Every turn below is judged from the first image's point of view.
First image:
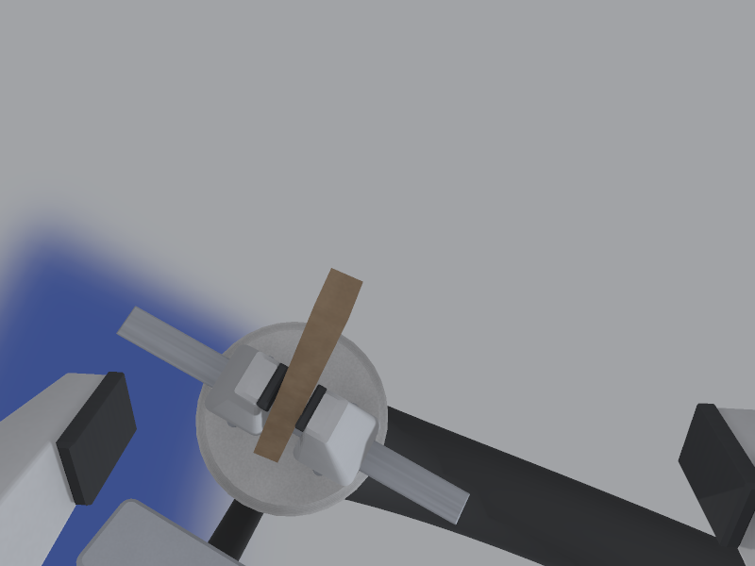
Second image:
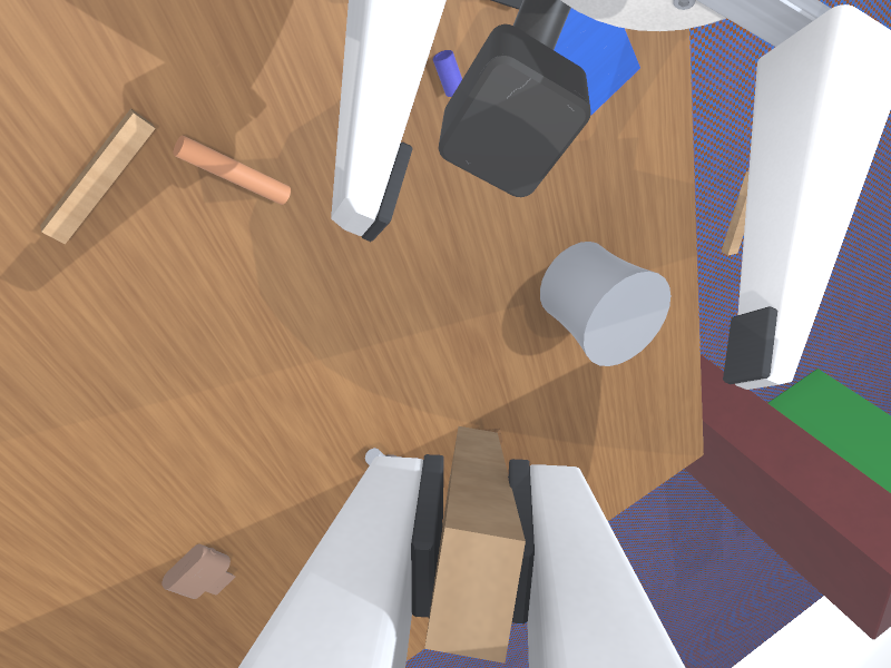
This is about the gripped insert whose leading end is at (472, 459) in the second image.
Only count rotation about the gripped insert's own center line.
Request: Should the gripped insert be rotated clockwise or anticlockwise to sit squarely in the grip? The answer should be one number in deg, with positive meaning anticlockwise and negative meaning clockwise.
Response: -6.9

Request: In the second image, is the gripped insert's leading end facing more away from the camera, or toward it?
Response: Away
